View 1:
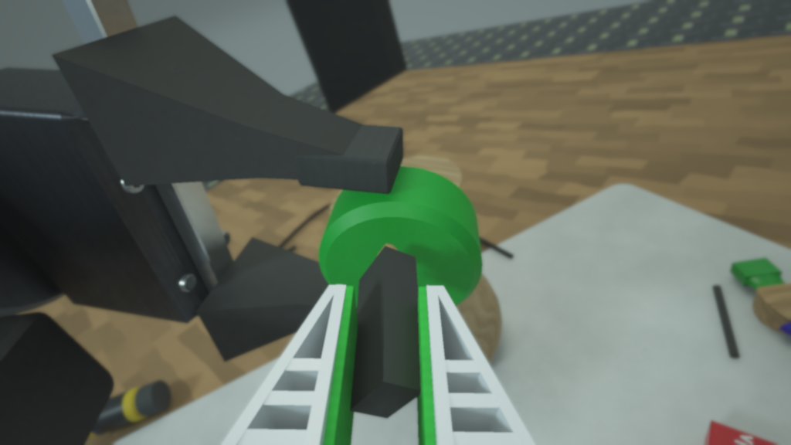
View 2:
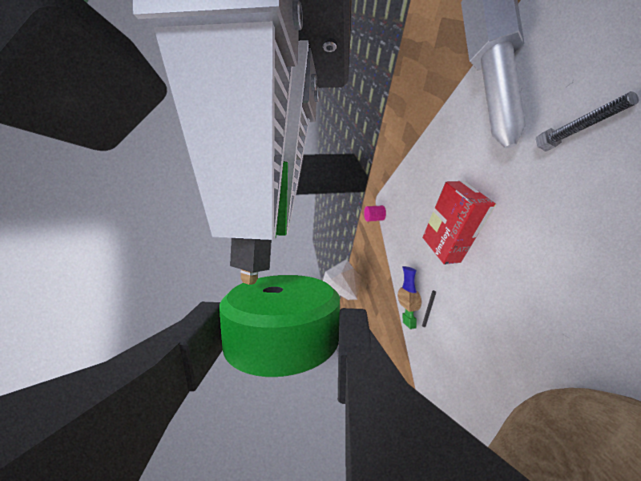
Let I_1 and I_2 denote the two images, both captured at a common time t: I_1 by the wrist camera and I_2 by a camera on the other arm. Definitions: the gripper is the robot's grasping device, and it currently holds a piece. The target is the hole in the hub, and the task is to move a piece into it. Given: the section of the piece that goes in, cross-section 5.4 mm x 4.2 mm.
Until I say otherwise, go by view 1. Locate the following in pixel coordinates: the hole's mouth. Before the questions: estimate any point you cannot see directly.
[399, 265]
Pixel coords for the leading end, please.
[386, 250]
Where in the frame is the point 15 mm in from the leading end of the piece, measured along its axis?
[386, 313]
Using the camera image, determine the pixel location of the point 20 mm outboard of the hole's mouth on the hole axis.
[390, 344]
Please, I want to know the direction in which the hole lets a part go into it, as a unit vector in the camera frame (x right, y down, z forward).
[0.09, -0.63, 0.77]
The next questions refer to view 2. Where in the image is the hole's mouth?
[272, 290]
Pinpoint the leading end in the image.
[248, 282]
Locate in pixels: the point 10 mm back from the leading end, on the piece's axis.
[250, 251]
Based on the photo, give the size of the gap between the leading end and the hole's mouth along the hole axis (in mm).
3.0
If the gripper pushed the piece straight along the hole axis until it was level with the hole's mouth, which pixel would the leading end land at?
[249, 291]
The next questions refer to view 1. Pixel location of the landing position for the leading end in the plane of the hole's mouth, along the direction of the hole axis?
[388, 240]
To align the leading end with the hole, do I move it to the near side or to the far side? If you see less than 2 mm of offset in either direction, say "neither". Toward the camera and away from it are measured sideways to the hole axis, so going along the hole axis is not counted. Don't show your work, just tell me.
far side
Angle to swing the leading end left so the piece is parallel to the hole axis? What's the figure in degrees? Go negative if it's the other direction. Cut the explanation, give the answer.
-6
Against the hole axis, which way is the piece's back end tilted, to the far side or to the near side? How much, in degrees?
3° to the far side
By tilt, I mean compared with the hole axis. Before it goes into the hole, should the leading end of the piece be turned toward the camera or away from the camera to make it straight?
away
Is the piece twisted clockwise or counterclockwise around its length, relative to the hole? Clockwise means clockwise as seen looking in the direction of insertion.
clockwise
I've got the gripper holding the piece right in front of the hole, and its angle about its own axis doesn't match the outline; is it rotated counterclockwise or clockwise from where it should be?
It's rotated 30° clockwise from where it should be.
